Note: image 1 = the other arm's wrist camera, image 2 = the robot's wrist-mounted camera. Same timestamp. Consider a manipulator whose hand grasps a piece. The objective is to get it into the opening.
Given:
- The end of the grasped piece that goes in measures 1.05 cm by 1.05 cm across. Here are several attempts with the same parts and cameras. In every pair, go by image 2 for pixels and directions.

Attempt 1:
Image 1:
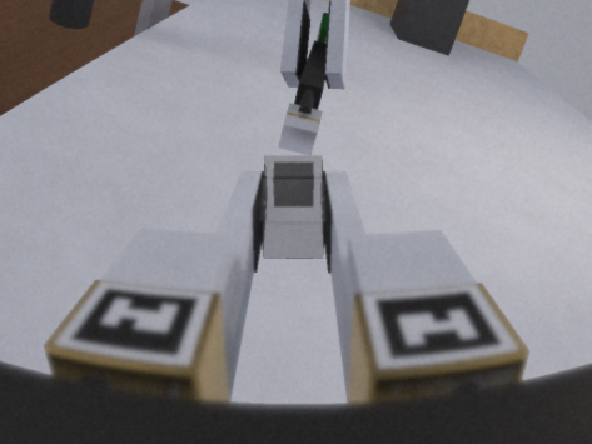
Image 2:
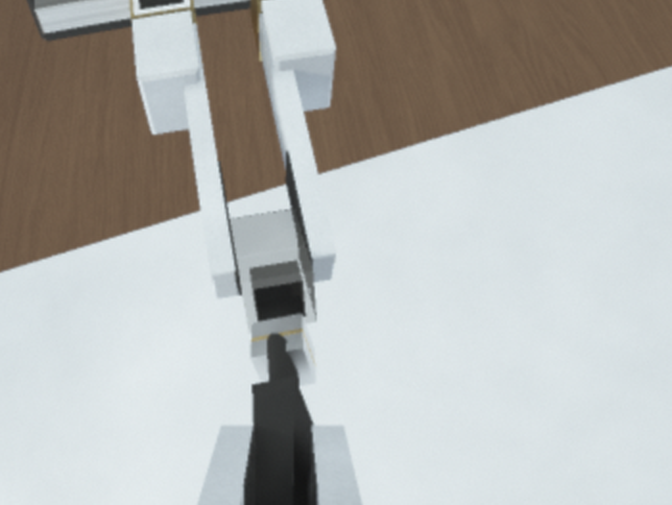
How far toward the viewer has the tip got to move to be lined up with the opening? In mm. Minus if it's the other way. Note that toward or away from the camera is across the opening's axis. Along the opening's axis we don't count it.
-2.7
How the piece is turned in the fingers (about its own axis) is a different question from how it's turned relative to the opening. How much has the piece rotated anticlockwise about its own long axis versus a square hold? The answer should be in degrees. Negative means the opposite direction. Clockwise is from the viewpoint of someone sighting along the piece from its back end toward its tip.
15
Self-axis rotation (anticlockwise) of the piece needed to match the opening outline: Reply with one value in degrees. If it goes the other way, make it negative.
-11
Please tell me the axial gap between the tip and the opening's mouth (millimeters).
12.4 mm

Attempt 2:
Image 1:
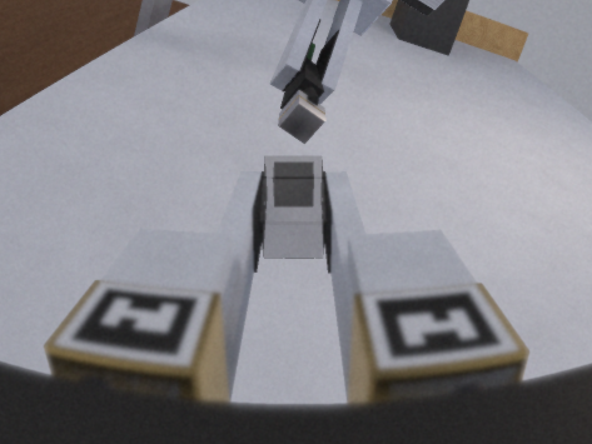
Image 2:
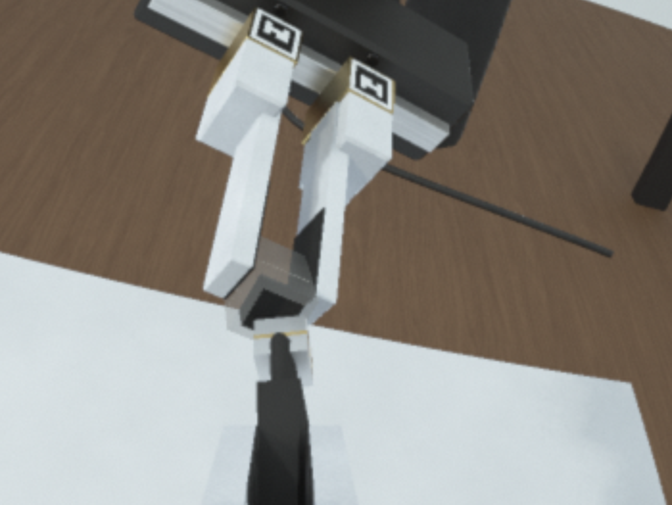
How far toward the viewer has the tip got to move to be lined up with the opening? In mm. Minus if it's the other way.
-5.5
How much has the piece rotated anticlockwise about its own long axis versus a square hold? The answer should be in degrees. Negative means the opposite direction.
7
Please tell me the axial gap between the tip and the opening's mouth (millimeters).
17.1 mm

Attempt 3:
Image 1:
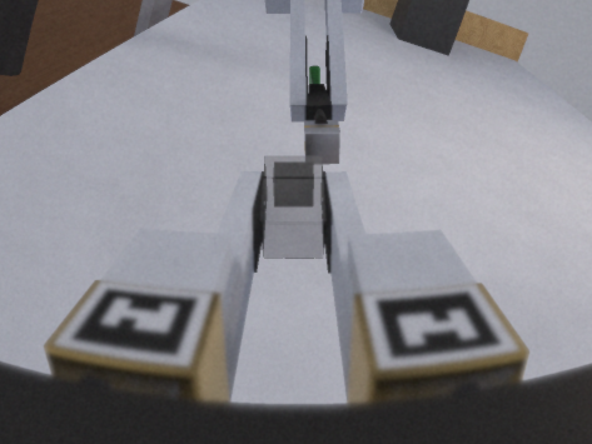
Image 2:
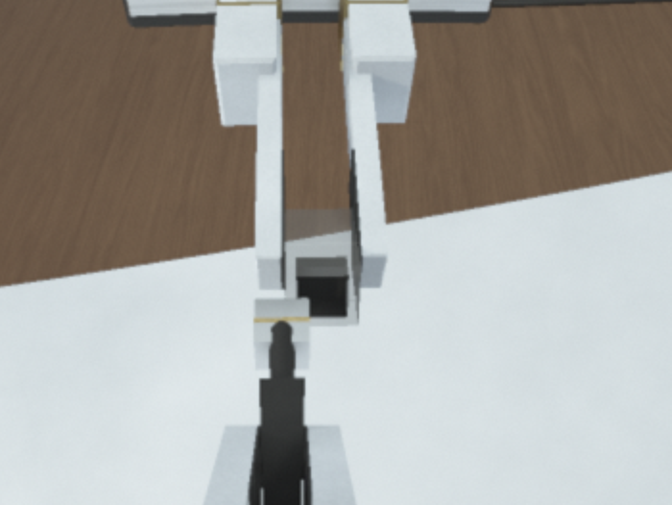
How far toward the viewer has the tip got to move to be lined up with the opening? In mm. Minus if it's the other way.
-2.8
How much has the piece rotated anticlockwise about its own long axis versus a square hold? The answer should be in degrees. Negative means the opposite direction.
0
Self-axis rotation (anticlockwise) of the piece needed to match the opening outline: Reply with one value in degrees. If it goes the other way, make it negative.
1
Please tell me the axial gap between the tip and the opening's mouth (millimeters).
8.4 mm

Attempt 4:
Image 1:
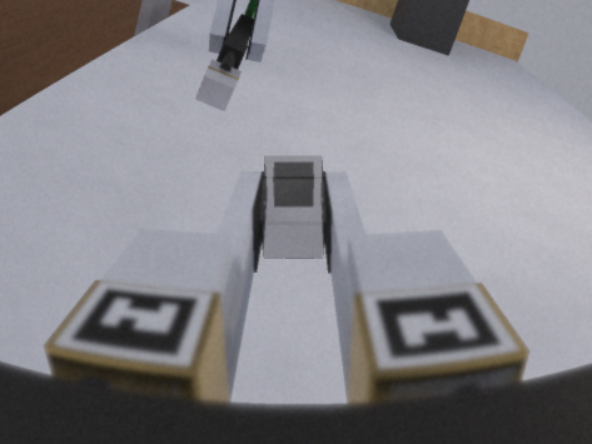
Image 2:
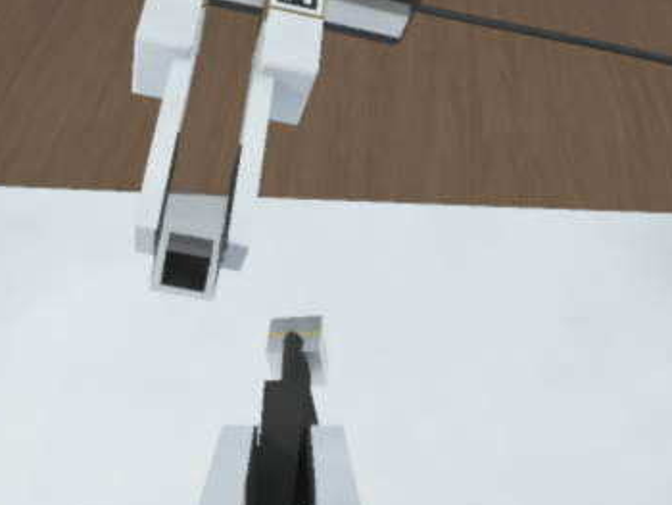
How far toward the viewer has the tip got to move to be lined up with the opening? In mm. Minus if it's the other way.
-6.8
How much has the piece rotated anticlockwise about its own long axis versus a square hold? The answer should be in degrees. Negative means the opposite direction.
10
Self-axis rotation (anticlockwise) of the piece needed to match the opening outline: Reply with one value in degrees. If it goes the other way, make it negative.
-23
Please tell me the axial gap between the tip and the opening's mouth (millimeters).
25.6 mm
